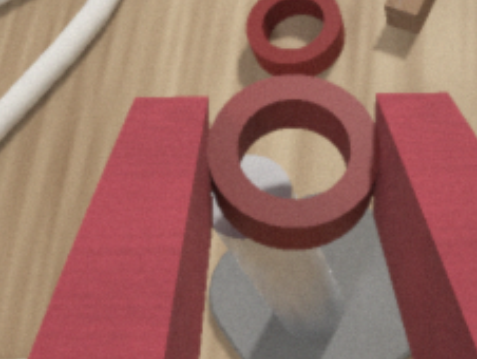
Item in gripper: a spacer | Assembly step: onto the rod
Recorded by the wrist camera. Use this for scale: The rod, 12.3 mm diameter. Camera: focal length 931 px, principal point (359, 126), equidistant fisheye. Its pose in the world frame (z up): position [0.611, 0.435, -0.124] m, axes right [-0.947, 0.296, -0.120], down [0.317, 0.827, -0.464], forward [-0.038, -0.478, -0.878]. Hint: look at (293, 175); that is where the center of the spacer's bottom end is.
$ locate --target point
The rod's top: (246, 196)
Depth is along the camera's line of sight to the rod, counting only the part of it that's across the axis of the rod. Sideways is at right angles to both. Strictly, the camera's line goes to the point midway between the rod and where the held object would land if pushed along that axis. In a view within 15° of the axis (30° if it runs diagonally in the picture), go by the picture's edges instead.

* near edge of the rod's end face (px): (265, 233)
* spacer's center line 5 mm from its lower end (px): (293, 156)
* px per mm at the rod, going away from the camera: 6.6
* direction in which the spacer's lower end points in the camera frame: [-0.08, 0.50, 0.86]
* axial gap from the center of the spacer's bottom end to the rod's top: 8 mm
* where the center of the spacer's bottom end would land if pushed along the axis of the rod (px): (304, 201)
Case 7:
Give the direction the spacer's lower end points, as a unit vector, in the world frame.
[0.20, -0.02, -0.98]
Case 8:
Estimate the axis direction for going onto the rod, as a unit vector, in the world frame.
[0.00, 0.00, -1.00]
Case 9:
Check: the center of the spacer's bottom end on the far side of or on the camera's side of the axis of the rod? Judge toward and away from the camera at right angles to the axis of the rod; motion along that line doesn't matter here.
camera's side
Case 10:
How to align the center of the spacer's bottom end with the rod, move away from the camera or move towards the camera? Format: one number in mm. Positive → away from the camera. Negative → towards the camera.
5
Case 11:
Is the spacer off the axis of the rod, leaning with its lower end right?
no
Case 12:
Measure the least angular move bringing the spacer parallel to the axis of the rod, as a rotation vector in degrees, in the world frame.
[1, 11, 0]
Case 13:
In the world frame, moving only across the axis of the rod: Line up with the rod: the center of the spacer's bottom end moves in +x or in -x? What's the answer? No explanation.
+x
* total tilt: 12°
